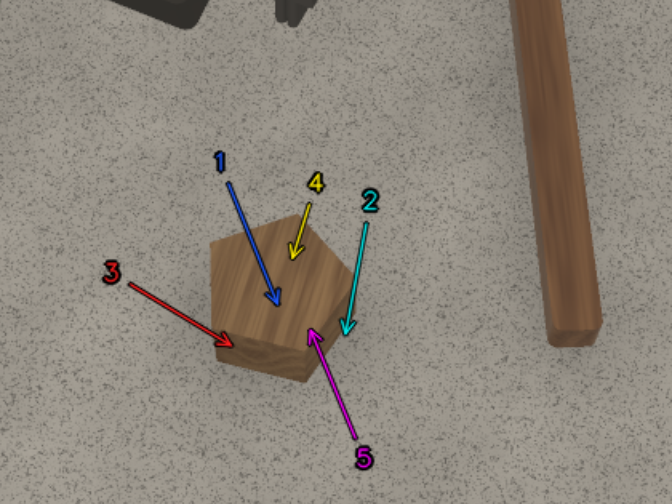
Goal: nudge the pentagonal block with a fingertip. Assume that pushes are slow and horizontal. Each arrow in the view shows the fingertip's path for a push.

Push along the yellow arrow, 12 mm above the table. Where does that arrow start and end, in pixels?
From (309, 204) to (292, 257)

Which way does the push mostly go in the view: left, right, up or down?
down

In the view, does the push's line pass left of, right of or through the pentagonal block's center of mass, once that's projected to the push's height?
Through it

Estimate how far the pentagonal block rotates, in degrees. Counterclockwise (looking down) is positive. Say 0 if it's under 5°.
0
